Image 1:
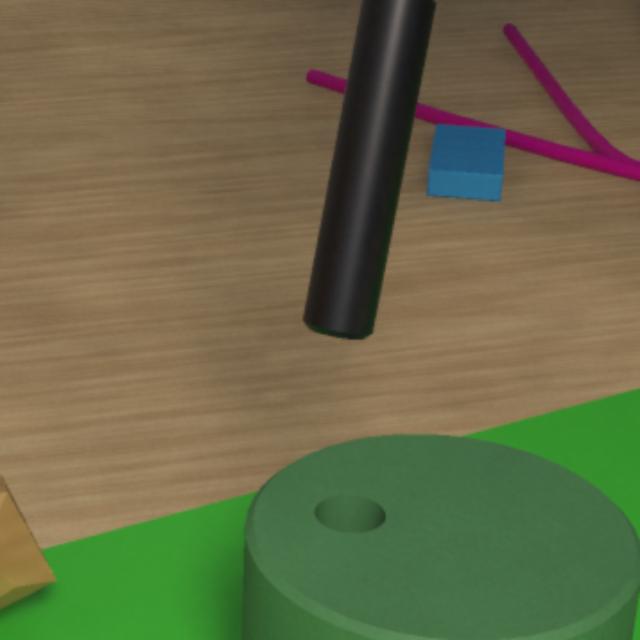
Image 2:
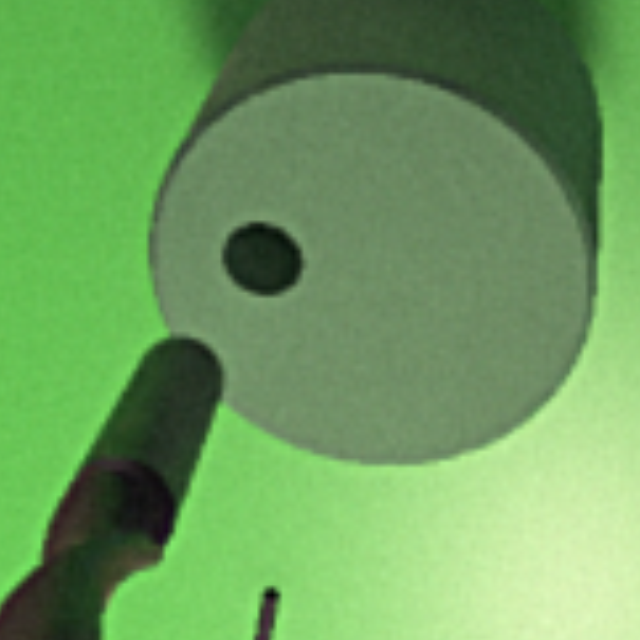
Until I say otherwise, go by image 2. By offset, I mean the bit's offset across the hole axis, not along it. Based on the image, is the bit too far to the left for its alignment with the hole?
Yes

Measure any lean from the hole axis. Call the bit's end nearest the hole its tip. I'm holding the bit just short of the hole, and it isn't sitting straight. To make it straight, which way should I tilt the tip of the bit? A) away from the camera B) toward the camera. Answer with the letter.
B

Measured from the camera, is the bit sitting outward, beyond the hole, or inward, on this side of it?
Outward
